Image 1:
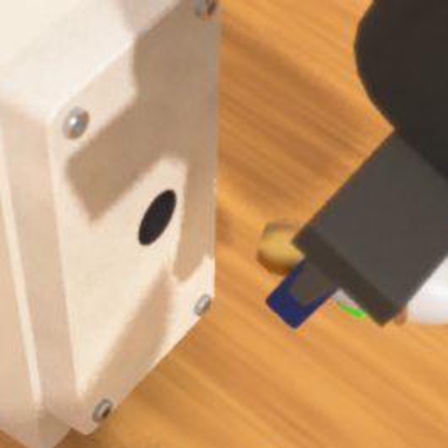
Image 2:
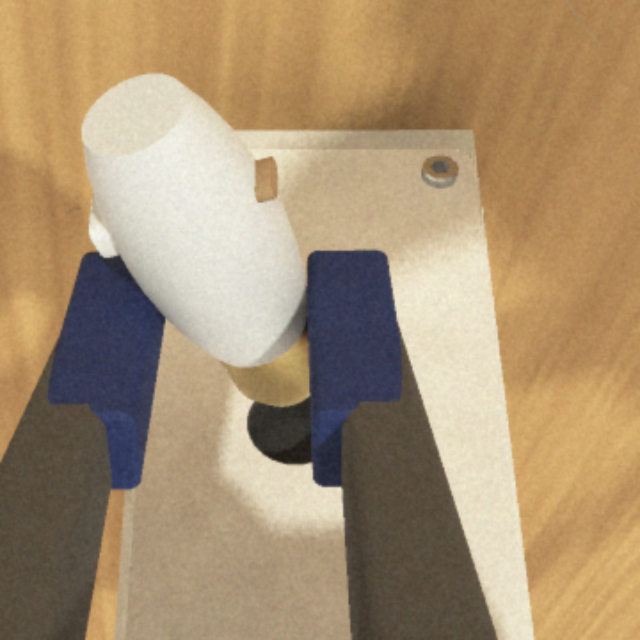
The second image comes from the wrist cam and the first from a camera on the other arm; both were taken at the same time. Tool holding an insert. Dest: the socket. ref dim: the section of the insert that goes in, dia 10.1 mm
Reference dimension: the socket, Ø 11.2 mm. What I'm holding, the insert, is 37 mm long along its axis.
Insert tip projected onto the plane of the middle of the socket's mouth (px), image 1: [159, 183]
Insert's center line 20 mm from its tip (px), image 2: [216, 253]

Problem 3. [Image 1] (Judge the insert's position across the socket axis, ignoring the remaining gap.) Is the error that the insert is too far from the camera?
No
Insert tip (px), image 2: [289, 376]
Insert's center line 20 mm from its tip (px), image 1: [370, 271]
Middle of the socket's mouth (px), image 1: [157, 217]
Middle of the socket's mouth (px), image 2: [295, 422]

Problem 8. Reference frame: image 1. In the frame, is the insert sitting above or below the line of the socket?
Above

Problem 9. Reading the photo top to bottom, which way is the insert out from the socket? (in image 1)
Toward the top
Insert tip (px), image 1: [262, 241]
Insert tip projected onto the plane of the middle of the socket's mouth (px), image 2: [289, 485]
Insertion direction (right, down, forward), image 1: [-0.80, -0.50, 0.33]

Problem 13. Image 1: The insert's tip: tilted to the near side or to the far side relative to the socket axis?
Near side

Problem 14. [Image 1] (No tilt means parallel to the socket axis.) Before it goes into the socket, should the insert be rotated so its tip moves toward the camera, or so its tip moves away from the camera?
It should be rotated so its tip moves away from the camera.
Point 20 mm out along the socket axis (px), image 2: [295, 326]

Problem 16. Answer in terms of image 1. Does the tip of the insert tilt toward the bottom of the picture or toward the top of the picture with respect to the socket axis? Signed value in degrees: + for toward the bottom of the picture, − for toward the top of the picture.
14

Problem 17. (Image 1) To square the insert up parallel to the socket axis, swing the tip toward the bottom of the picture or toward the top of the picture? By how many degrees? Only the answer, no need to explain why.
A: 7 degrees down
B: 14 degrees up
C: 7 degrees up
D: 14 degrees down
B
